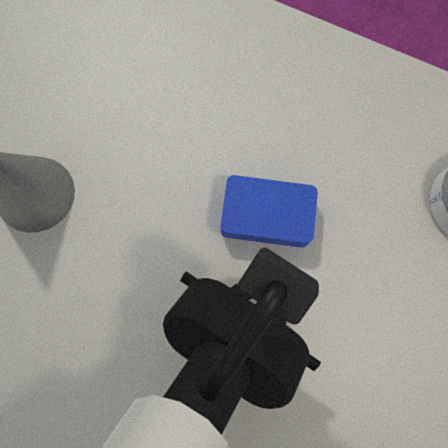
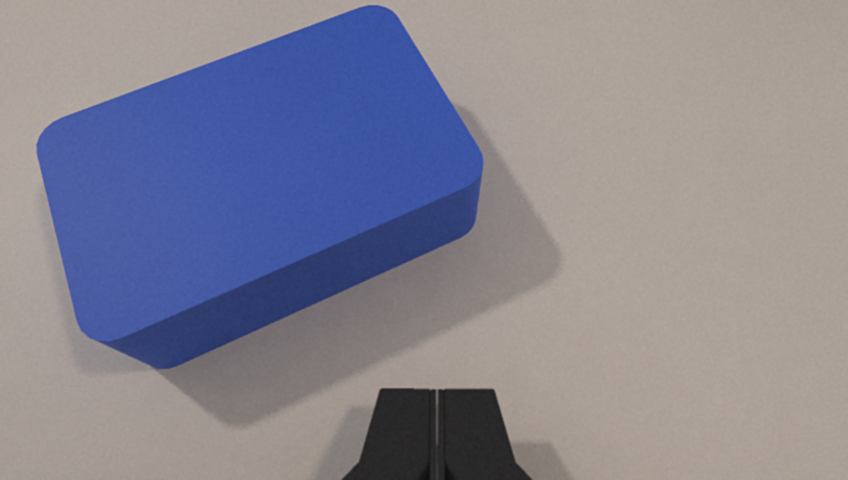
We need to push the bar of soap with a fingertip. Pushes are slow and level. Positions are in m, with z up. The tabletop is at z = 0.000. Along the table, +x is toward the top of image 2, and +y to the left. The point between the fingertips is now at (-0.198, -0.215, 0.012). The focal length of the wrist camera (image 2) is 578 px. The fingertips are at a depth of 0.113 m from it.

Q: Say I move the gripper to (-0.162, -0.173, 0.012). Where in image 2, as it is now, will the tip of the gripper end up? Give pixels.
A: (245, 246)

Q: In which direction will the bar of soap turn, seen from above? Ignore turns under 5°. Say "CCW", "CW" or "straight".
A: CW
